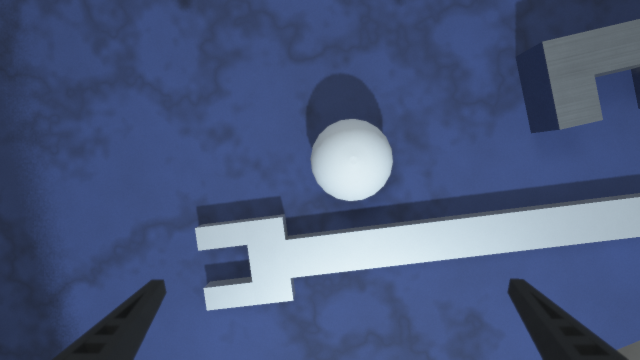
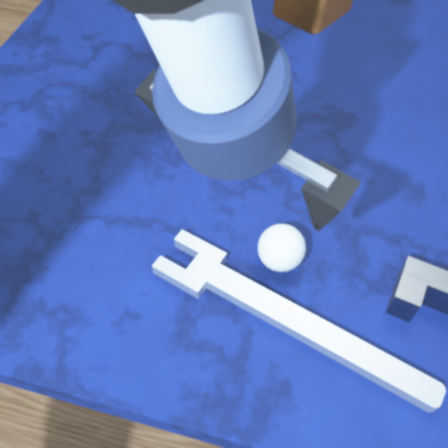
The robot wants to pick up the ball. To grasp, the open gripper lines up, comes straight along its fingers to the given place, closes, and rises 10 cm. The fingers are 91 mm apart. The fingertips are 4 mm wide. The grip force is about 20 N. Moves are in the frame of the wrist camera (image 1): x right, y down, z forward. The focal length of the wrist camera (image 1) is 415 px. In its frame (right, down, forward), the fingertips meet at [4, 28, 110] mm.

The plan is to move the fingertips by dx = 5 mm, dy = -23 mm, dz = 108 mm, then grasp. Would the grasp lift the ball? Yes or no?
No

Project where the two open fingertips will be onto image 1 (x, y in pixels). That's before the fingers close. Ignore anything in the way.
[251, 190] and [425, 189]

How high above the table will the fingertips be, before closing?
9 mm

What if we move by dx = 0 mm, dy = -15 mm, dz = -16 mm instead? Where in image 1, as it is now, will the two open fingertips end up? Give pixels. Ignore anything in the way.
[139, 240] and [540, 238]

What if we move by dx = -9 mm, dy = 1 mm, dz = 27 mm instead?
[168, 268] and [443, 267]

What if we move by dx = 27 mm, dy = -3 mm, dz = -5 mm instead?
[263, 278] and [627, 277]

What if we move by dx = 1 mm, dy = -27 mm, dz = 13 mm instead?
[183, 186] and [491, 183]

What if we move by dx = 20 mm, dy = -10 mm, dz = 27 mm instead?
[256, 234] and [533, 233]

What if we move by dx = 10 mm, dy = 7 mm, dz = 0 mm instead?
[200, 312] and [545, 313]

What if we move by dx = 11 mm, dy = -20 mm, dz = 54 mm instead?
[242, 202] and [473, 200]
